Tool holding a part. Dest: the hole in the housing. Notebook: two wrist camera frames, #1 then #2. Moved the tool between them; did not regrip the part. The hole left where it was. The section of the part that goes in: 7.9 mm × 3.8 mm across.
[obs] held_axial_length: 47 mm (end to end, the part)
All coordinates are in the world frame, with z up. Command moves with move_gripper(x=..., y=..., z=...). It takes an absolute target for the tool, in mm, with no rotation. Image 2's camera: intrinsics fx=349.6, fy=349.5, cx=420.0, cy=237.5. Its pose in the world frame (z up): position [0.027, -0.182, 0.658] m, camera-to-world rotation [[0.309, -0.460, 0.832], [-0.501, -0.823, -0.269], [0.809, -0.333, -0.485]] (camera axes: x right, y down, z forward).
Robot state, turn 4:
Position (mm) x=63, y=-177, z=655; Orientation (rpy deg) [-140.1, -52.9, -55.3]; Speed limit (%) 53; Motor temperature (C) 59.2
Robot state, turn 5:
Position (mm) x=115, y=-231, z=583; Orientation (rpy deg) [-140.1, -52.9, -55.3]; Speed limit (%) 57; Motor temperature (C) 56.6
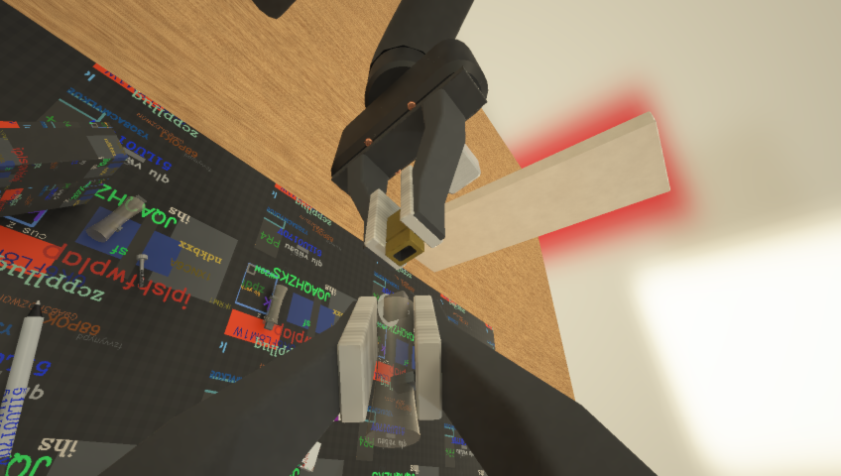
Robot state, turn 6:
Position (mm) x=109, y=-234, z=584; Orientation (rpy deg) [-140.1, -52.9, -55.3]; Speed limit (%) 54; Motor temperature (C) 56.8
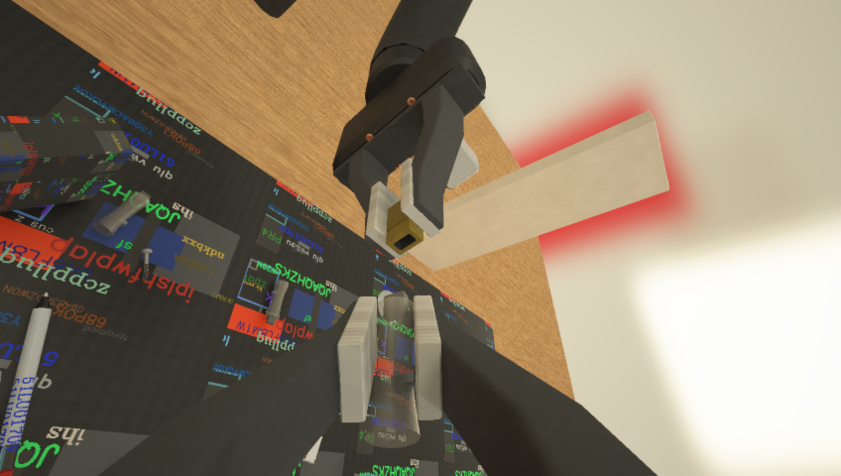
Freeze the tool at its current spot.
move_gripper(x=109, y=-234, z=584)

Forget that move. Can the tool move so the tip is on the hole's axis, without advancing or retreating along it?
move_gripper(x=110, y=-234, z=588)

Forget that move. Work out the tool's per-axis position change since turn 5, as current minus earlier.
x=-6, y=-3, z=1
